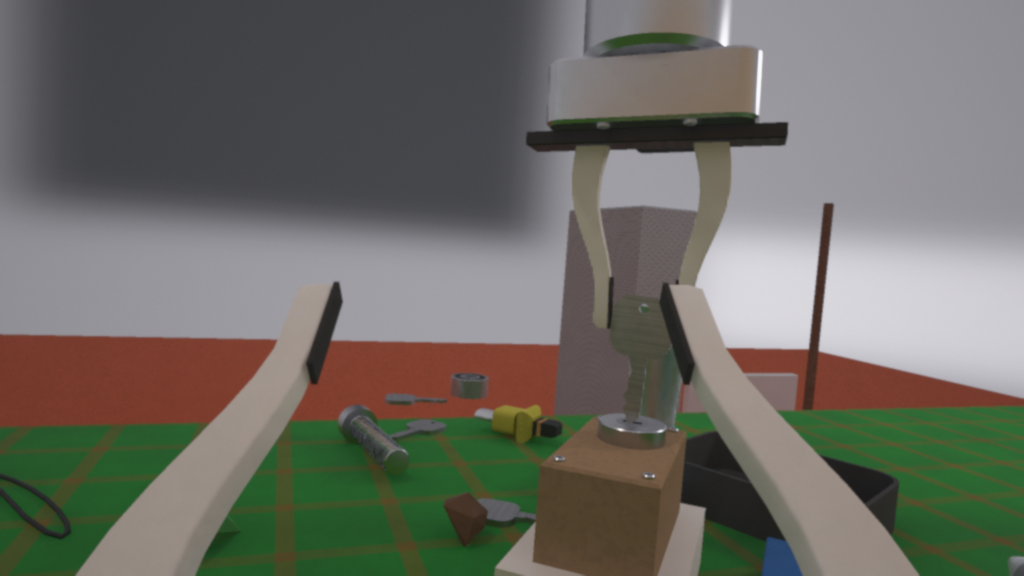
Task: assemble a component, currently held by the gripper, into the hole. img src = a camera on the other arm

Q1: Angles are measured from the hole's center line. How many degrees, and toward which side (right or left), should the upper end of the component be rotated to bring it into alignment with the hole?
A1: 3° to the left
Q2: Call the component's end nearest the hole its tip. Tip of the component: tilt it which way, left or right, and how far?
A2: 3° to the right
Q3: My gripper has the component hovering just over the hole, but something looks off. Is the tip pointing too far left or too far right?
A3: Too far left.
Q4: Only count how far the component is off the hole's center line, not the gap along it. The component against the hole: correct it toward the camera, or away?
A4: away
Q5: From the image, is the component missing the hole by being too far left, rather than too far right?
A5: Yes
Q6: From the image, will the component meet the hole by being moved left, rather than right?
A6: No
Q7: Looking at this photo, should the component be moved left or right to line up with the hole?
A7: It should be moved right.
